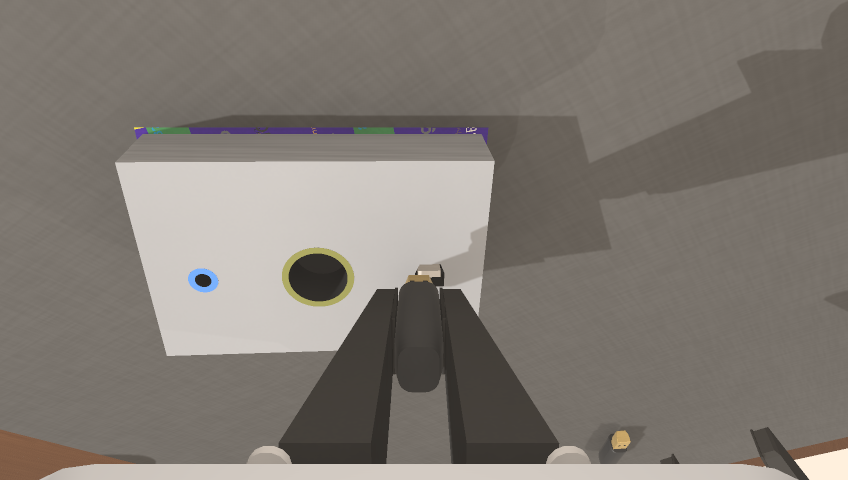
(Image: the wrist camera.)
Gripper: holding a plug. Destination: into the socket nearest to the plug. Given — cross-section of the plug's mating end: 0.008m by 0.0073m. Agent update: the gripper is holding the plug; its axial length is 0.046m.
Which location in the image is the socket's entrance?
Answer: (429, 275)

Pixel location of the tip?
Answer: (418, 286)

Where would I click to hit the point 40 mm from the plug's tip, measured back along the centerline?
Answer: (418, 355)

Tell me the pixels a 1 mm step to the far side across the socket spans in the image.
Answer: 2.9

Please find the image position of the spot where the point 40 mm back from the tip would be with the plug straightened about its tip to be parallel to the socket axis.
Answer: (433, 394)

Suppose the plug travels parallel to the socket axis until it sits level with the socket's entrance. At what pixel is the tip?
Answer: (418, 280)

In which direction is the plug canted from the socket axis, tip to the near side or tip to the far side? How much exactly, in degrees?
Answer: far side, 15°

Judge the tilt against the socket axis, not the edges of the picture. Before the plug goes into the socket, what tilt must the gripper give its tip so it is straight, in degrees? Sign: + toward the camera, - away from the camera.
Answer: +15°

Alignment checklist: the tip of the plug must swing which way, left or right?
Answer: left

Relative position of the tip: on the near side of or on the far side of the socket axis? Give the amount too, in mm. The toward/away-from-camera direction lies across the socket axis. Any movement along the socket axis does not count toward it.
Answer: far side, 1.2 mm

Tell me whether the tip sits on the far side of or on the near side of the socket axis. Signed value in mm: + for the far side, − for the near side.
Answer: 1.2

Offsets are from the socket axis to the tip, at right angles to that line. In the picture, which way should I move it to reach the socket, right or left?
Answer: right

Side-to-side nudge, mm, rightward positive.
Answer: 3.5 mm

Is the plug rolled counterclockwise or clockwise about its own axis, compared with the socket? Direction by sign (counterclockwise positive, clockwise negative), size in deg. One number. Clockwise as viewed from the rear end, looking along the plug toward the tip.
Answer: 1
